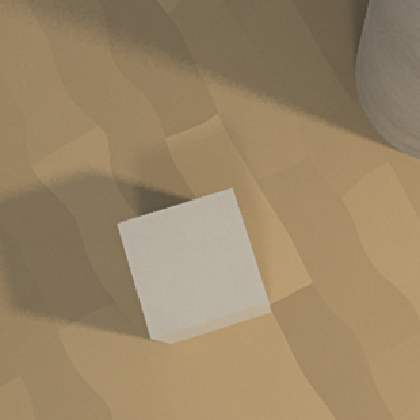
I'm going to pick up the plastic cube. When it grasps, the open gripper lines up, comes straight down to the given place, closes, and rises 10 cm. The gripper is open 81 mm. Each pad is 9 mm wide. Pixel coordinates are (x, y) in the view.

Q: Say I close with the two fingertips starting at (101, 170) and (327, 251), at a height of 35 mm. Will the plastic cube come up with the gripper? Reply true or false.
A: false
